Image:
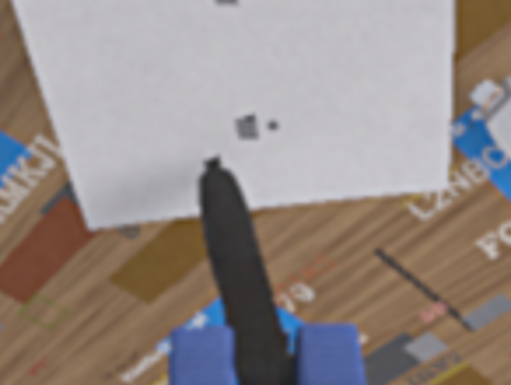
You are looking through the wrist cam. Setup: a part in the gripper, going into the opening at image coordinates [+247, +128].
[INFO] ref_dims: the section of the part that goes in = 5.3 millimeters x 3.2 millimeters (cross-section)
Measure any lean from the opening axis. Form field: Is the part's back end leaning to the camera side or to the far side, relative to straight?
The back end leans 9° to the camera side.
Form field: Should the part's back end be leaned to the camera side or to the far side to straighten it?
The back end should be leaned 9° to the far side.
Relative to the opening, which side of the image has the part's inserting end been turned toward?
Left
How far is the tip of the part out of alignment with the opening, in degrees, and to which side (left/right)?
6 degrees, left
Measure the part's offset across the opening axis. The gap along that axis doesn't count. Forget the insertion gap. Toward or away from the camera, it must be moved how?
Toward the camera
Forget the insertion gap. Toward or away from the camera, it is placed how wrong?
Too far away from the camera
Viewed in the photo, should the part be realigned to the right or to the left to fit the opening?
Right
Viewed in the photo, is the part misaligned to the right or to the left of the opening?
Left
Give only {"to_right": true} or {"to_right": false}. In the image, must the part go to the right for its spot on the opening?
{"to_right": true}
